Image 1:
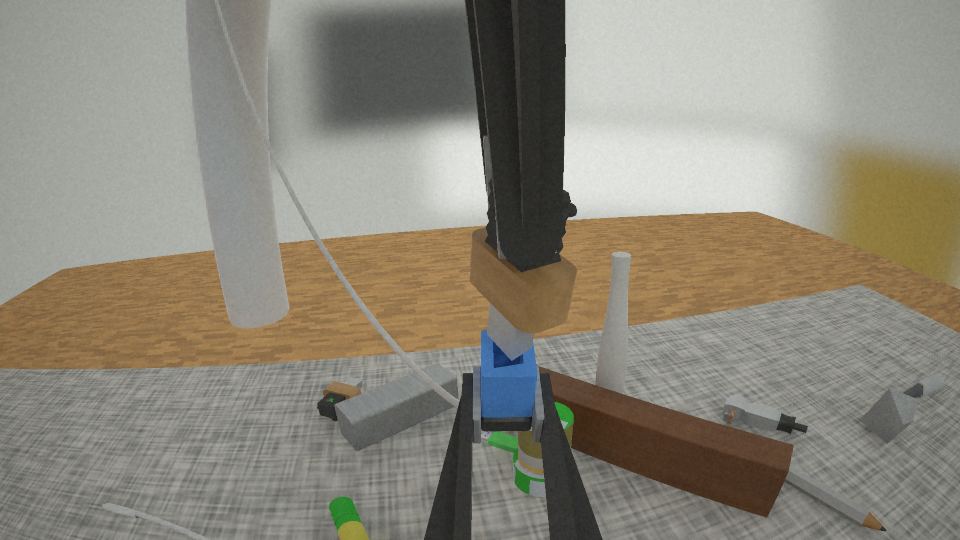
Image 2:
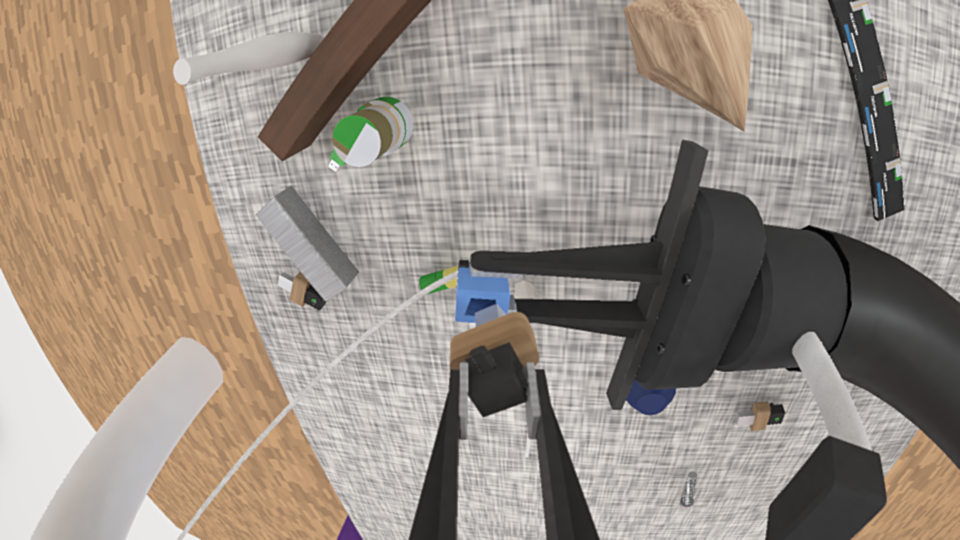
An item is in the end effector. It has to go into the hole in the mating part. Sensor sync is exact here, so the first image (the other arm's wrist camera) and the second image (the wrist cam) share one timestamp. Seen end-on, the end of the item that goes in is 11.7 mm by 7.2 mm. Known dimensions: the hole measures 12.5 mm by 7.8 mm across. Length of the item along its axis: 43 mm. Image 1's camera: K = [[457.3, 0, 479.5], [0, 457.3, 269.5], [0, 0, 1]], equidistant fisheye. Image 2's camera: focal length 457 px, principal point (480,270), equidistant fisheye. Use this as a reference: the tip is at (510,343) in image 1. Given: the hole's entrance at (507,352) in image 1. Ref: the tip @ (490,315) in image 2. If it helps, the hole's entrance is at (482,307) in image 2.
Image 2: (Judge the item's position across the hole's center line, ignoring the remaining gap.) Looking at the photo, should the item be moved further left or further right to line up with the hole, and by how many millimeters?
Further left, 2.6 mm
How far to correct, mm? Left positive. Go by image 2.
2.6 mm
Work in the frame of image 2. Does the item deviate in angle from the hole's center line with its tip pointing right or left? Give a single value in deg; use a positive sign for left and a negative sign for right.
+1
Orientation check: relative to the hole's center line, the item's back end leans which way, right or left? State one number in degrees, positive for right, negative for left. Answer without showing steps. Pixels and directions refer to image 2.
+1
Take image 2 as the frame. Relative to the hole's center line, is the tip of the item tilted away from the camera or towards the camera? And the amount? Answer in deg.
3° away
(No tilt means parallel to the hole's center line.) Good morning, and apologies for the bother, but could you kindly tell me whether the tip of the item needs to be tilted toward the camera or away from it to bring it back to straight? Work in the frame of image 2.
Toward
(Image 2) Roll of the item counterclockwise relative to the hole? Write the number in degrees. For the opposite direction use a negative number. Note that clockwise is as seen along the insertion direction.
+31
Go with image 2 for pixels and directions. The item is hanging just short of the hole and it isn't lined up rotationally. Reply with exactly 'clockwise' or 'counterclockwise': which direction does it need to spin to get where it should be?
clockwise
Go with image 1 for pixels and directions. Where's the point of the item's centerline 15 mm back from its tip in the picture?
(516,295)
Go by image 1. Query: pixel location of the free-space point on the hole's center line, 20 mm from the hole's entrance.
(510,289)
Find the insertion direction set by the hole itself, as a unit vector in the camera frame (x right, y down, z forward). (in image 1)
[0.00, 0.85, 0.52]
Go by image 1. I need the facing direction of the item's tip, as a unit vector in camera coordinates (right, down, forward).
[-0.06, 0.85, 0.52]
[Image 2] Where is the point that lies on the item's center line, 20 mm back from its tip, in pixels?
(493,349)
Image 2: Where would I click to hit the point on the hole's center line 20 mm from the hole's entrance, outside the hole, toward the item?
(483,342)
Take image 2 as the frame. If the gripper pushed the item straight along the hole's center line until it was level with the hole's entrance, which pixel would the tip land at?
(489,307)
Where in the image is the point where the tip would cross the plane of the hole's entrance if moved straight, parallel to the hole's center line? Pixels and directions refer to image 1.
(509,358)
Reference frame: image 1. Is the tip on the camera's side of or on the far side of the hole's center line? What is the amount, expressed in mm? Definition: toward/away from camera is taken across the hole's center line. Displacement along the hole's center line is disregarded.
2.6 mm to the camera's side
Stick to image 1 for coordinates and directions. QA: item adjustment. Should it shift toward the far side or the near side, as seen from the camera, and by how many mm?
Far side, 2.6 mm
